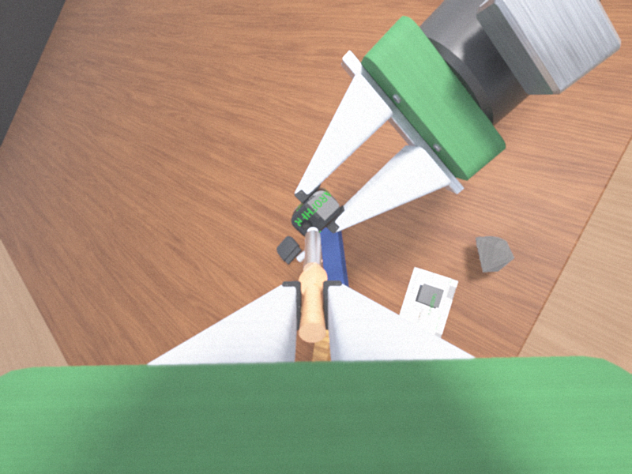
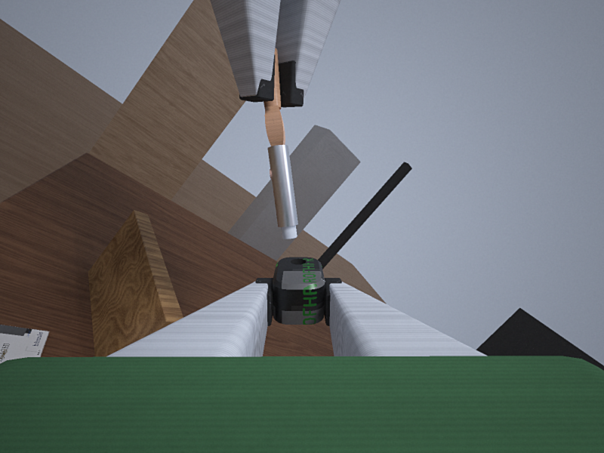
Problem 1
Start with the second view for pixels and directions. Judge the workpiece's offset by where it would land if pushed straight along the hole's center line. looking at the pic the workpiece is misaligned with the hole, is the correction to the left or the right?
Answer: to the right

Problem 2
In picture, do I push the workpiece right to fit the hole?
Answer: Yes

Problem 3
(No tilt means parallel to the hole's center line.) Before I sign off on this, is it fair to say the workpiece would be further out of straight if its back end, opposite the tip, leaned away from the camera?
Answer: Yes

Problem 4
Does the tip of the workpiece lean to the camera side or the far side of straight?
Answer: It leans to the camera side, by 8°.

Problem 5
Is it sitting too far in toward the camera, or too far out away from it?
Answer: Too far in toward the camera

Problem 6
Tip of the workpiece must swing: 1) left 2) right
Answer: 1
